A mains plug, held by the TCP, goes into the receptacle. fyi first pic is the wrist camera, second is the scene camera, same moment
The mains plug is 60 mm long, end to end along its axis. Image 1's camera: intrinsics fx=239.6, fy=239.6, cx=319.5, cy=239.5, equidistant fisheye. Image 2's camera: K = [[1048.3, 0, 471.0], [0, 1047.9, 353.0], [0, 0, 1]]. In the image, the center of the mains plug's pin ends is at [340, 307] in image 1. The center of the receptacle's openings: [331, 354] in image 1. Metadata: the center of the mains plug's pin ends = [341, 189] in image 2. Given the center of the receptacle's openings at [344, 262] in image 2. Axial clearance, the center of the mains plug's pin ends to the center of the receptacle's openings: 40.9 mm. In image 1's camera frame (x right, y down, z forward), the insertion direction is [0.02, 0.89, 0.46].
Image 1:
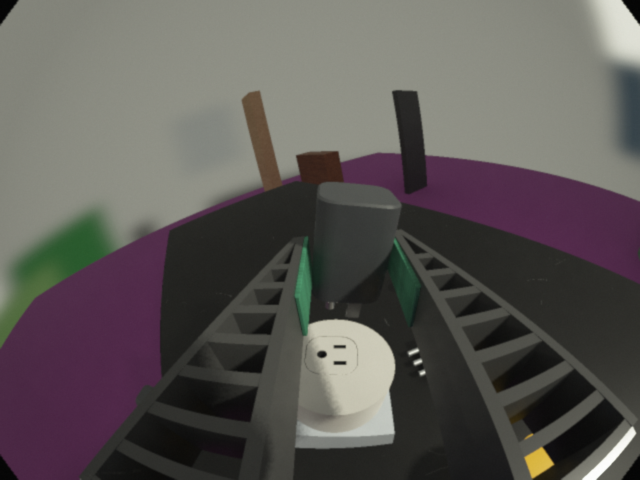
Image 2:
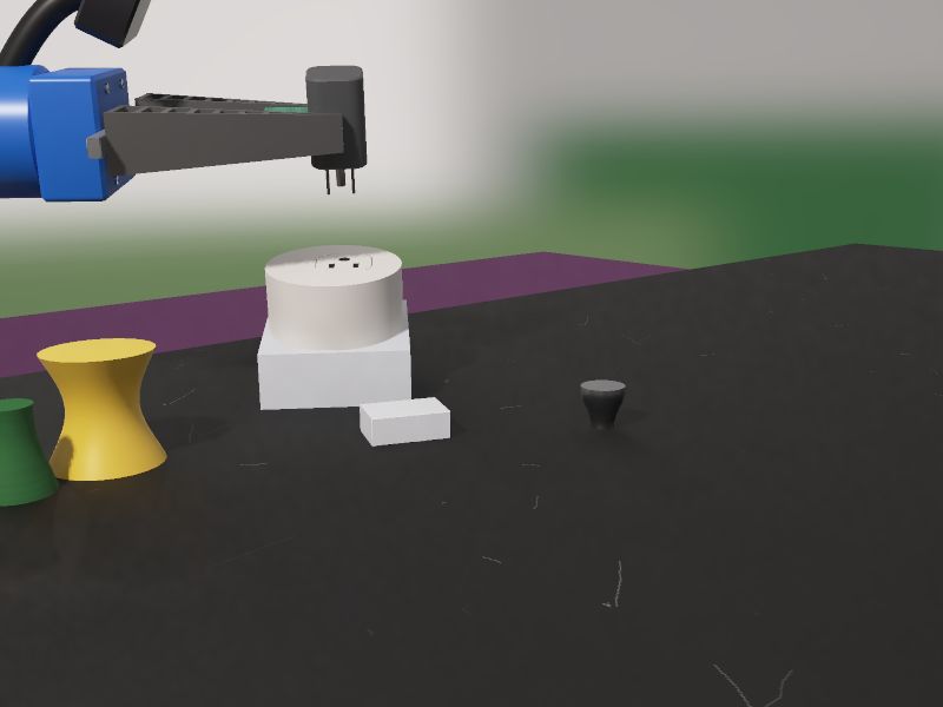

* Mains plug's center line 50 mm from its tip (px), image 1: [355, 215]
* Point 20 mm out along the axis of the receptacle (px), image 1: [331, 334]
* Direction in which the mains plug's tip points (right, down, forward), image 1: [-0.07, 0.88, 0.47]
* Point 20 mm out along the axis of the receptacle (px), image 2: [342, 226]
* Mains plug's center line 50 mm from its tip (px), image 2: [335, 92]
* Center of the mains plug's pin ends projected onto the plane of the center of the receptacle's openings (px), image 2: [344, 265]
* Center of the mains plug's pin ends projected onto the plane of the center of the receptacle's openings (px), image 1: [338, 353]
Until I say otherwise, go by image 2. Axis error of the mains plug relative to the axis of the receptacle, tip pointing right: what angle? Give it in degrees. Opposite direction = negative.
1
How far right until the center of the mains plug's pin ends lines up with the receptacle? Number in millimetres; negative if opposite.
-0.4
